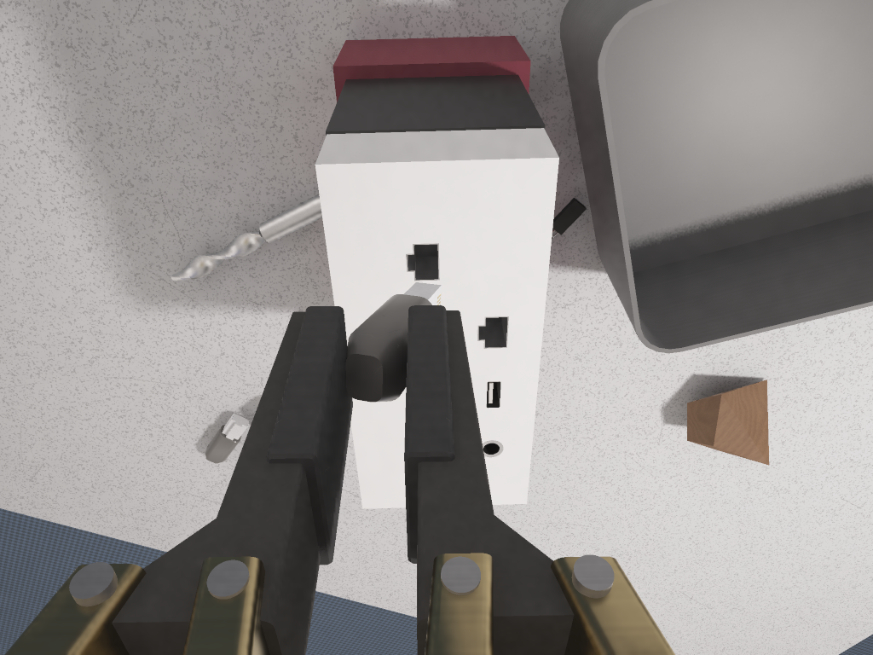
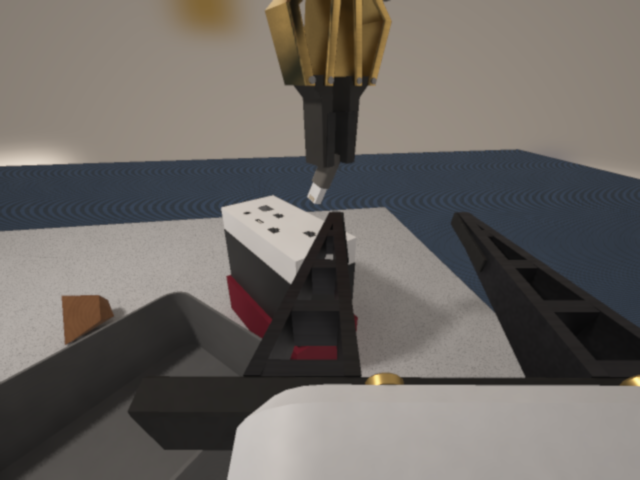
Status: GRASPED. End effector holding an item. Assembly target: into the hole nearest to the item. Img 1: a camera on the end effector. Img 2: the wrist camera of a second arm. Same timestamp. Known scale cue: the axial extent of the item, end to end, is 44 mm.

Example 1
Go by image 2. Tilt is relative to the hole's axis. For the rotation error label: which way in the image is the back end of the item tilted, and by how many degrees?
Right, 21°
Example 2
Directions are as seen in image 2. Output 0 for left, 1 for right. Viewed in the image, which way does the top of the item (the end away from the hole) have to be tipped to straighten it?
0
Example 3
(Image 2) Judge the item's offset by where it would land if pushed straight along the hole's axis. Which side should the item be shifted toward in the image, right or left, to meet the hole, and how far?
Left, 4.0 mm
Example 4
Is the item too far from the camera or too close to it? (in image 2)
Too close to the camera, by 5.9 mm.
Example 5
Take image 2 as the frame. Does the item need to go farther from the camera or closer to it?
Farther from the camera, by 5.9 mm.
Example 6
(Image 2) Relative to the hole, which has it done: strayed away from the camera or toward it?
toward
